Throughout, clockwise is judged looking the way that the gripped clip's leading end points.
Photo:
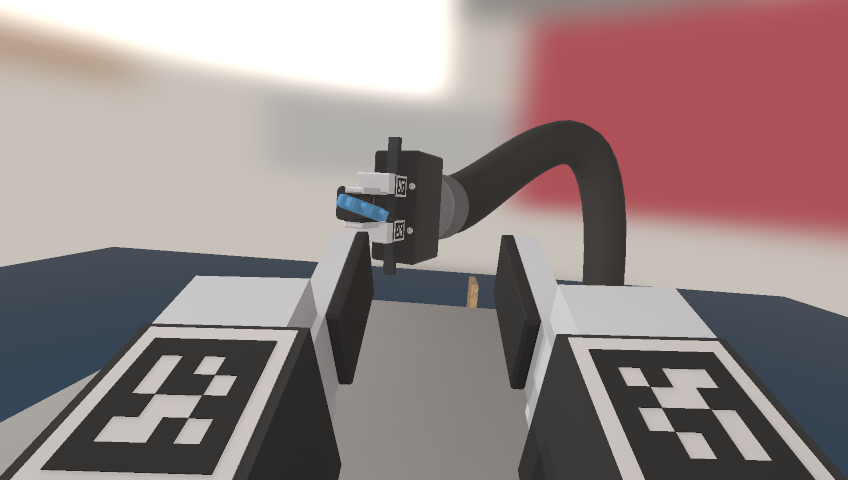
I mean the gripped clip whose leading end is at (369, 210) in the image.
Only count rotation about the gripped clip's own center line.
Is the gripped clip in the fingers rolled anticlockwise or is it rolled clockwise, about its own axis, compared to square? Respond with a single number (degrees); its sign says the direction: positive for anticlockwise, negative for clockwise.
+18
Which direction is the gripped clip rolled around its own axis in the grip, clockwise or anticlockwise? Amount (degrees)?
Anticlockwise, 18°
